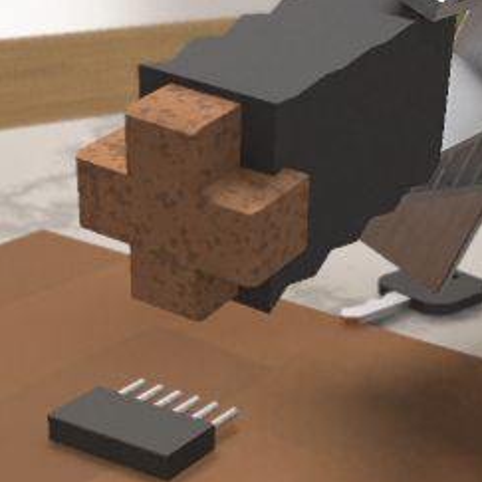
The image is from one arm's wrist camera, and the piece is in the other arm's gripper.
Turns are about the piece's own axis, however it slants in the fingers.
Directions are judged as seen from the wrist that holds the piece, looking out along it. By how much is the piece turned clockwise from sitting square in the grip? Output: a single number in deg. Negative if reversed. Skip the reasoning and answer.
+19

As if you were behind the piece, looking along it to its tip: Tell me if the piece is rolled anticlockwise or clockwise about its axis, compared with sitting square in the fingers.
Clockwise

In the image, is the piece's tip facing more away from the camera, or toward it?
Toward

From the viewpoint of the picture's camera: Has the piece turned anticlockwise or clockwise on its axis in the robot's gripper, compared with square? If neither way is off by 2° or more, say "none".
Anticlockwise

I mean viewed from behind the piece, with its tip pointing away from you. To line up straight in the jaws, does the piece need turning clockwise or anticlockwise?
Anticlockwise
